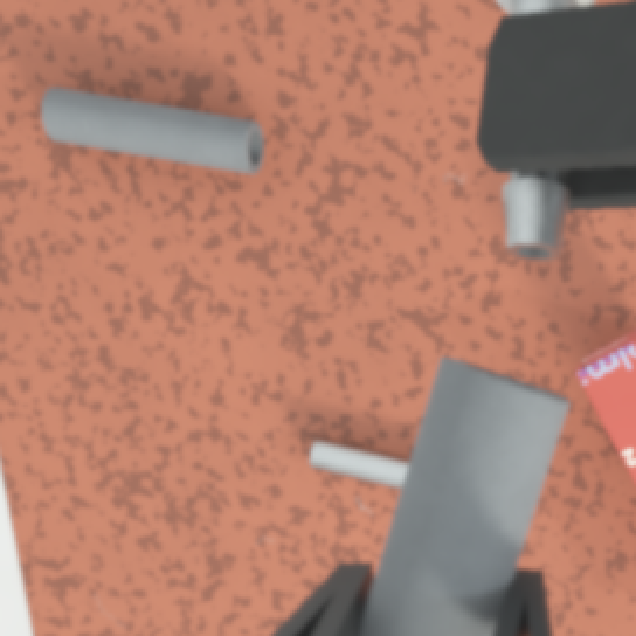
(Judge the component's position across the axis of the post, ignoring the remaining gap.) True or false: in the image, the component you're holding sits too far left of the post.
True
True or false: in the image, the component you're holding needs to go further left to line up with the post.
False
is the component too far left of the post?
yes
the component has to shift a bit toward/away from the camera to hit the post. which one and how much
away, 21.1 mm
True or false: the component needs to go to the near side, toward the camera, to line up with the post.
False
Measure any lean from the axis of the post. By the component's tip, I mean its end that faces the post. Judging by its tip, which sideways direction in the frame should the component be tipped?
Left
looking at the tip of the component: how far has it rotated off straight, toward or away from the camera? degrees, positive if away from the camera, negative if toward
-15.4°
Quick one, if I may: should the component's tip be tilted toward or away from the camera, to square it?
Away
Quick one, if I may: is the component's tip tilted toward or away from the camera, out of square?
Toward
